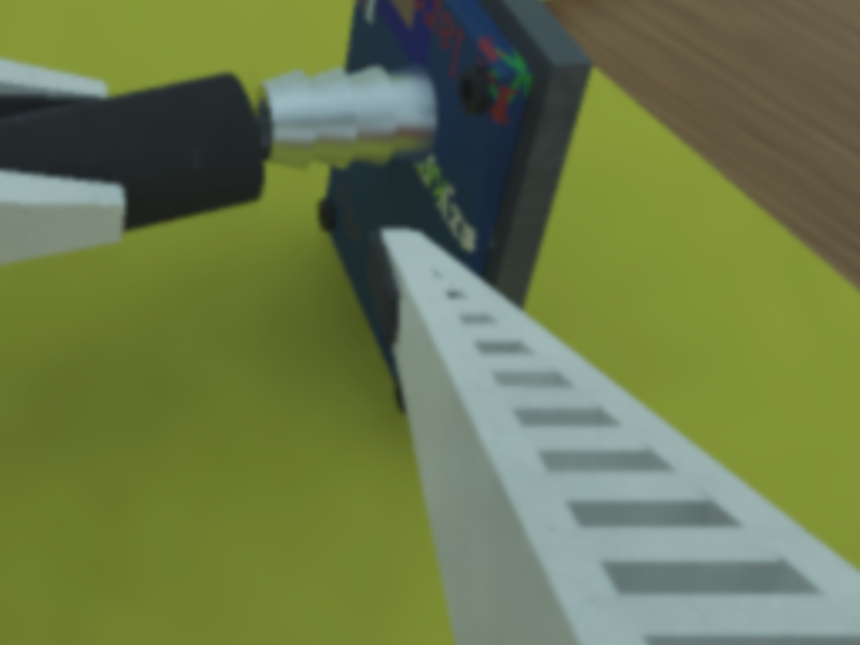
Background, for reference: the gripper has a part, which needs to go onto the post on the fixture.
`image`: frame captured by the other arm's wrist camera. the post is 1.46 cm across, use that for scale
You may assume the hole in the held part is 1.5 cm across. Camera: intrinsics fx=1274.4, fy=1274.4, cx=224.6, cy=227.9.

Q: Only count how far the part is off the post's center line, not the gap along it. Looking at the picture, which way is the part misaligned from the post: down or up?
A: Down

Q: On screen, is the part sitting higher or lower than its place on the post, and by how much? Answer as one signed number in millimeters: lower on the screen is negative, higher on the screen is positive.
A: -1.9 mm

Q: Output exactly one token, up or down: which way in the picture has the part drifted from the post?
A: down

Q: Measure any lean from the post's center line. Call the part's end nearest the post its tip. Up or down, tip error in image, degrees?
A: Up 8.7°

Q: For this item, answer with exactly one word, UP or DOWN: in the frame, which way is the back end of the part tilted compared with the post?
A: DOWN

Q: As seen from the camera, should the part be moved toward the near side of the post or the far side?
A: near

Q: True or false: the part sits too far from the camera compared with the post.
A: True
